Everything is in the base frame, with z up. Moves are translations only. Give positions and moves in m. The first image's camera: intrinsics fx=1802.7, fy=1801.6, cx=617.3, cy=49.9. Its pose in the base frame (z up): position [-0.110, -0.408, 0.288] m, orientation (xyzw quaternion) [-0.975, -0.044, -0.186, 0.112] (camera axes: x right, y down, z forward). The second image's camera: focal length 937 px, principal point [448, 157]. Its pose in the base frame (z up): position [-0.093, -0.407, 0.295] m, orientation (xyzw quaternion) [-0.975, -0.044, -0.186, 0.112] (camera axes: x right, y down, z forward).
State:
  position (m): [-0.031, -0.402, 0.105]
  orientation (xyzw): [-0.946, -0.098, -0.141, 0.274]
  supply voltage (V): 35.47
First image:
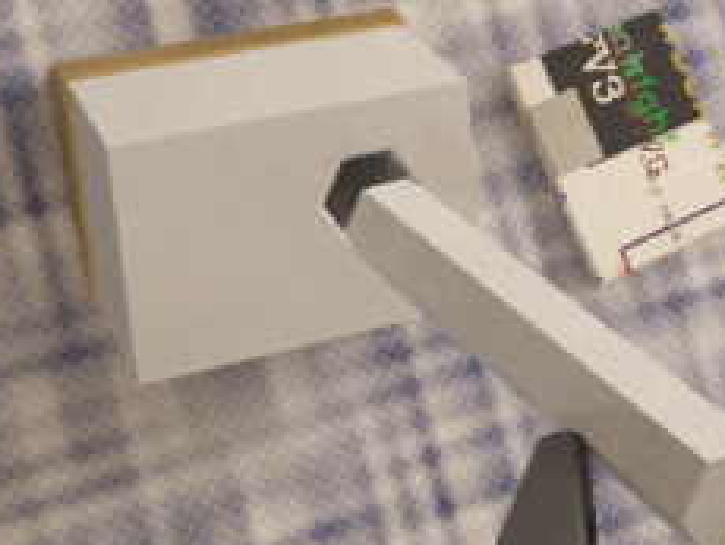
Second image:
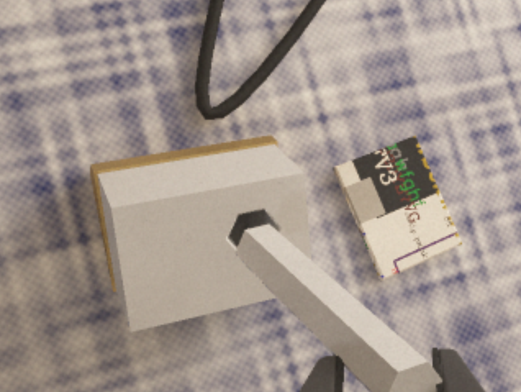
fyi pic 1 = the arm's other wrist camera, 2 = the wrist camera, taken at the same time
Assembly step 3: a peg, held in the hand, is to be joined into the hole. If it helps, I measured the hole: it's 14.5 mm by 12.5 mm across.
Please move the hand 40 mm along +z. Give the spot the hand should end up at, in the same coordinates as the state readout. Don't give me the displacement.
[-0.031, -0.402, 0.145]
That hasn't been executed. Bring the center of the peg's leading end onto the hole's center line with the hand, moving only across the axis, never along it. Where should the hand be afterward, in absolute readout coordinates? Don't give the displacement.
[-0.029, -0.403, 0.104]
